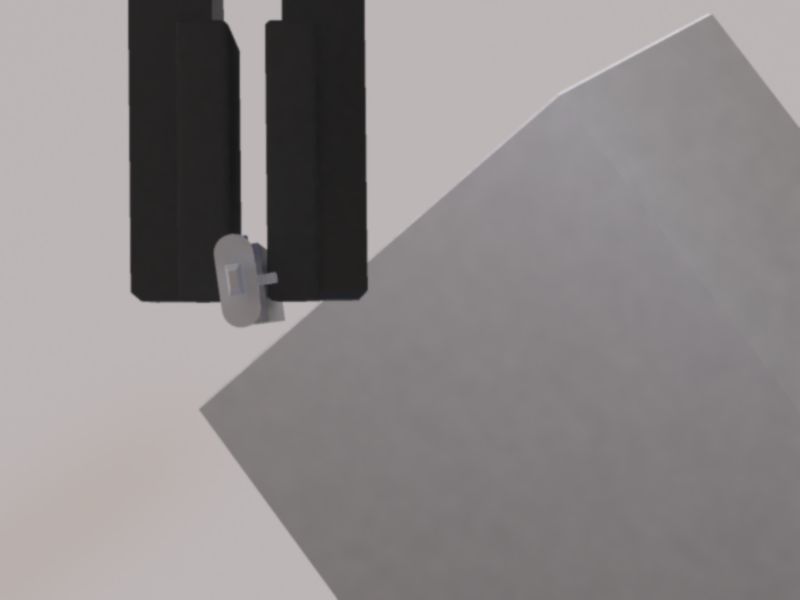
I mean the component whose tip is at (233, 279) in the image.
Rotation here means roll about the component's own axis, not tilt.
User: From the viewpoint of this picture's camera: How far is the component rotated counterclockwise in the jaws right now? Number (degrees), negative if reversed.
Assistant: 7.4
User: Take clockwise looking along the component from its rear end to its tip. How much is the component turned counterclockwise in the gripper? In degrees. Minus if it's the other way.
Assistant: -7.4
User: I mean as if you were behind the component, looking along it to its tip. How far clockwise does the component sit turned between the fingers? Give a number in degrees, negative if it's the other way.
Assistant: 7.4
